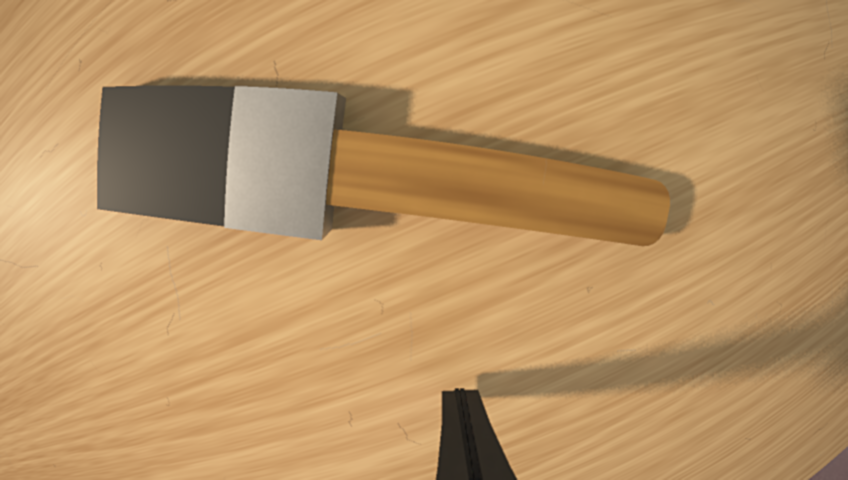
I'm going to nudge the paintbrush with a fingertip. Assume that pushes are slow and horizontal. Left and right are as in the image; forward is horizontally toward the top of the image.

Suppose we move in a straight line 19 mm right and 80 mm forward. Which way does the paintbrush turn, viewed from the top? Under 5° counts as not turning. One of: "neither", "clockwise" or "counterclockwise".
counterclockwise

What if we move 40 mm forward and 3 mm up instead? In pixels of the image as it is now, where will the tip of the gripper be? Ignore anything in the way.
(464, 271)
